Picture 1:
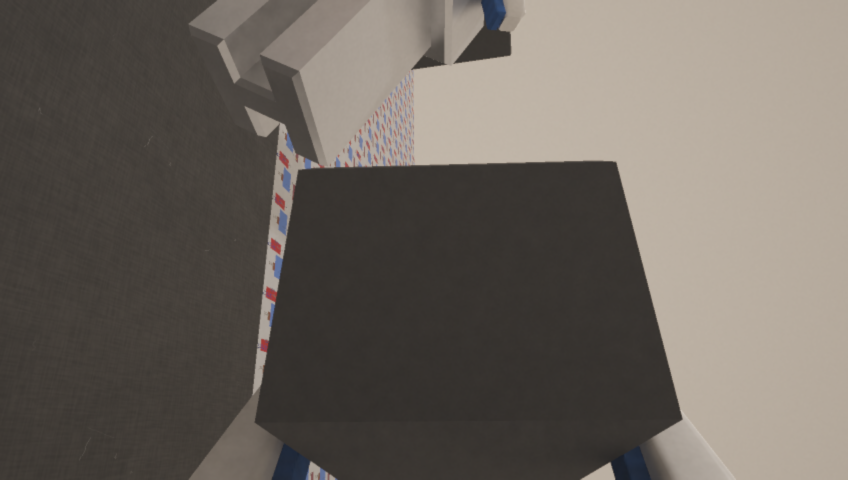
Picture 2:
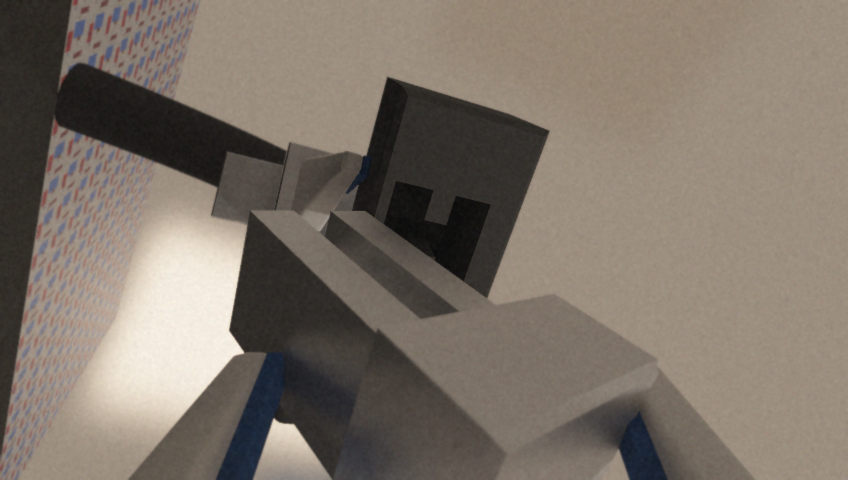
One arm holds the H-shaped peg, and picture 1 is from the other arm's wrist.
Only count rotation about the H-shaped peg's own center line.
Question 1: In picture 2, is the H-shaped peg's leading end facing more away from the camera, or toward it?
away
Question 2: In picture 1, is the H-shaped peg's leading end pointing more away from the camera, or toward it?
toward
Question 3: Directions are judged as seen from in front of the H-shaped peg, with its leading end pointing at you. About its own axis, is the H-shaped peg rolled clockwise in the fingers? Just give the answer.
no
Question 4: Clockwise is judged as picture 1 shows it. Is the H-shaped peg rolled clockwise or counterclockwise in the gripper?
counterclockwise
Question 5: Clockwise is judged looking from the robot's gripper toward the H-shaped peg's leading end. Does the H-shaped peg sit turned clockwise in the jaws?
yes
